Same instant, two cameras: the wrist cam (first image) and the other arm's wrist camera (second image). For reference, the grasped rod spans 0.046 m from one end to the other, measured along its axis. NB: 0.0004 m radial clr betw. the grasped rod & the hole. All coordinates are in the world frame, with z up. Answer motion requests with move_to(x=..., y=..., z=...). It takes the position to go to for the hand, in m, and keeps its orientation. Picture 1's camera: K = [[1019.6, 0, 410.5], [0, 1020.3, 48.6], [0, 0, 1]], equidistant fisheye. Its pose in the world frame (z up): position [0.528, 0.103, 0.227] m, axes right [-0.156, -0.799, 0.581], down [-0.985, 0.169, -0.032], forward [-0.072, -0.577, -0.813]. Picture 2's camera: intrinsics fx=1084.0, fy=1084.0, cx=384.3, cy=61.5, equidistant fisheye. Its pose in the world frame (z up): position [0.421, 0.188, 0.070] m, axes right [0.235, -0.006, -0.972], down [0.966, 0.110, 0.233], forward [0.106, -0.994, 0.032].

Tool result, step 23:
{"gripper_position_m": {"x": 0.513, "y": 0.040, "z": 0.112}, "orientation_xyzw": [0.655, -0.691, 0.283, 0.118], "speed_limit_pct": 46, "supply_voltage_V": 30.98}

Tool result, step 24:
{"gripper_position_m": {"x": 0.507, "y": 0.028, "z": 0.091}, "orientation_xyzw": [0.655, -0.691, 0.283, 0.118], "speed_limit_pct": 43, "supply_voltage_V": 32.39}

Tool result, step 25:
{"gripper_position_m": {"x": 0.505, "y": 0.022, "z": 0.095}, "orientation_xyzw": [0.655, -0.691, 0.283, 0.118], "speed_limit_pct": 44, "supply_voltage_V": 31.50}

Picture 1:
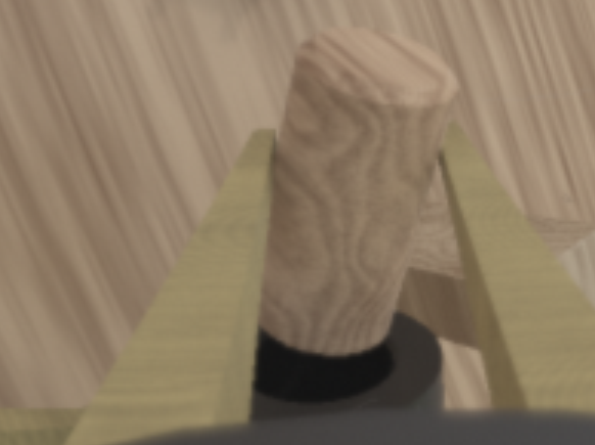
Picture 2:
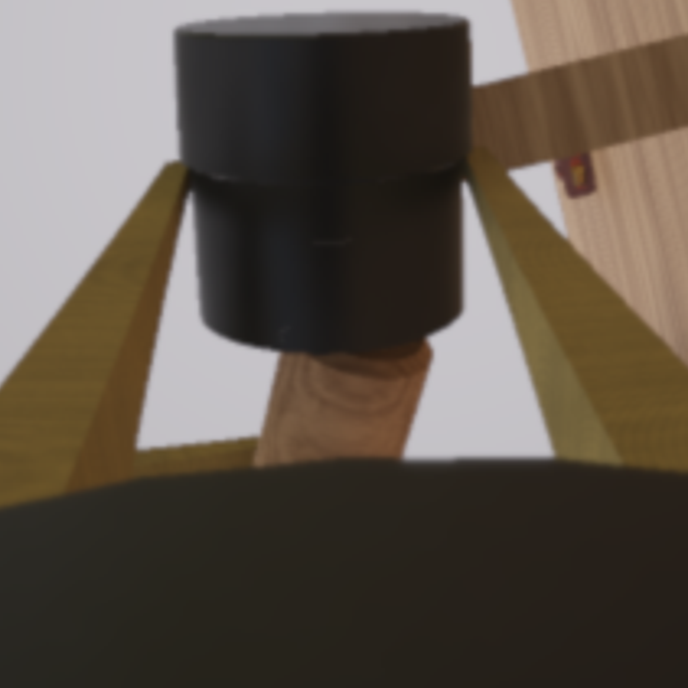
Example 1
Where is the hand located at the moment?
{"x": 0.505, "y": 0.022, "z": 0.095}
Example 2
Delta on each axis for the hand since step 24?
{"x": -0.002, "y": -0.006, "z": 0.004}
